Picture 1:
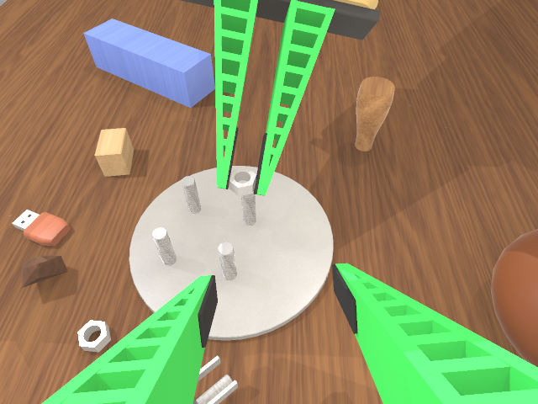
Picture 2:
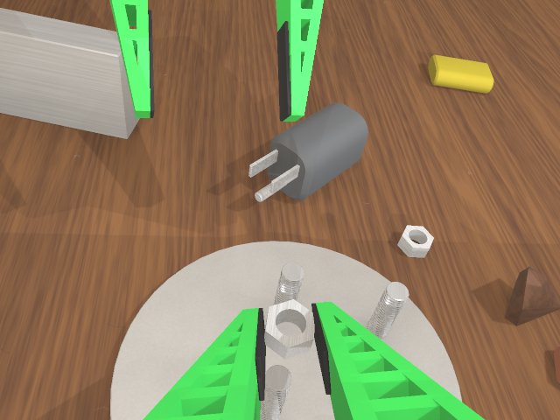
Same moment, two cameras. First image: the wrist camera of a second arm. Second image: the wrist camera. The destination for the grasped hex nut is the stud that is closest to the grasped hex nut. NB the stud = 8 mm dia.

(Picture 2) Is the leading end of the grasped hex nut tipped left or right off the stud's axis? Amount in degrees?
1° right
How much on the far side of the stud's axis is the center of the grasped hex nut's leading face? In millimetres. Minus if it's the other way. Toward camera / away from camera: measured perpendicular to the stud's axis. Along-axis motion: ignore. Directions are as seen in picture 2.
7
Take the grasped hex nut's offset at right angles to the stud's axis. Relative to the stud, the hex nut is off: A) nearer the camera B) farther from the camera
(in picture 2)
B
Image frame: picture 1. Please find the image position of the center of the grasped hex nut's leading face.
(243, 186)
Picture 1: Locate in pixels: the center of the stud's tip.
(247, 192)
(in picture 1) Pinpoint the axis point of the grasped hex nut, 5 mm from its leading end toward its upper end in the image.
(242, 179)
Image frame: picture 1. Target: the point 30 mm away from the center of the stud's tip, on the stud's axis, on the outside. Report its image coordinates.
(244, 152)
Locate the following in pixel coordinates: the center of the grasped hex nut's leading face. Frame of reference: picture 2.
(287, 335)
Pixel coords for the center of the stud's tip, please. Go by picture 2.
(278, 377)
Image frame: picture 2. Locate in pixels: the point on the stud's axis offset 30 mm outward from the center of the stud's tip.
(295, 322)
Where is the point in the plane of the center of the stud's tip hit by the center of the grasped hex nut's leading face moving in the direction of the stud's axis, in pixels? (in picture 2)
(281, 356)
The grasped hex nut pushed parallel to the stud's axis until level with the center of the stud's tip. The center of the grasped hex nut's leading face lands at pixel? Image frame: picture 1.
(244, 201)
